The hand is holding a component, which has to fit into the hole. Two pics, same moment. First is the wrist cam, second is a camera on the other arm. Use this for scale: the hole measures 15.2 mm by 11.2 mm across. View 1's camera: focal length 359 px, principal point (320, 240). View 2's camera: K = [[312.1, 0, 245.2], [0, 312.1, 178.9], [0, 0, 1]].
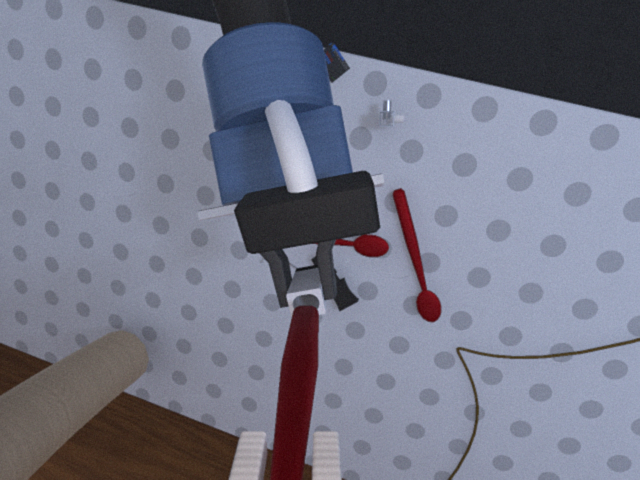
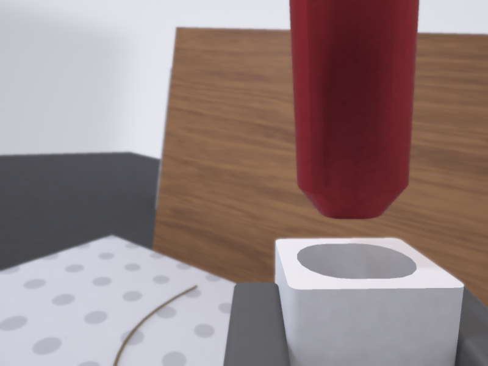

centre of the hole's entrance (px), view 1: (306, 303)
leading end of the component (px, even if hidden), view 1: (306, 311)
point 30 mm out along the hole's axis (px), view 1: (300, 330)
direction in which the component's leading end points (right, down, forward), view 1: [0.00, -0.13, 0.99]
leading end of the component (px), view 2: (349, 210)
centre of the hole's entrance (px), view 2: (354, 258)
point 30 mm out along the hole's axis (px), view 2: (367, 17)
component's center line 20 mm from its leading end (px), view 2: (350, 53)
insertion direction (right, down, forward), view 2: [0.01, 0.99, 0.16]
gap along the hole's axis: 6.1 mm
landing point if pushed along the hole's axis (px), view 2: (347, 253)
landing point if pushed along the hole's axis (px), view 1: (307, 307)

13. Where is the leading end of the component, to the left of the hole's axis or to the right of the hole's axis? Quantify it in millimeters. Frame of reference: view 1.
right, 1.0 mm

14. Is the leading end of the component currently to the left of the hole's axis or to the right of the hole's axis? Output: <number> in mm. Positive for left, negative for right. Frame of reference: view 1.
-1.0

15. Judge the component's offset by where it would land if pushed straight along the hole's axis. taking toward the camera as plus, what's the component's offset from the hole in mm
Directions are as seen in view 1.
-1.7 mm

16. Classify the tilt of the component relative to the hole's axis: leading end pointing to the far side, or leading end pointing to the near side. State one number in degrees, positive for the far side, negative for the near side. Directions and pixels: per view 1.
8

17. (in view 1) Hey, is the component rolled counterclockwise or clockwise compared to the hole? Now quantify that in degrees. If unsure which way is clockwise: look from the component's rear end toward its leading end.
clockwise, 12°

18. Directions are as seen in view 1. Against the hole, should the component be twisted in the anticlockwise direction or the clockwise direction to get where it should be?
anticlockwise

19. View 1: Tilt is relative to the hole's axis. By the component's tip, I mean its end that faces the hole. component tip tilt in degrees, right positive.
-2

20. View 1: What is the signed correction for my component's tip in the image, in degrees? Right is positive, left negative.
2°
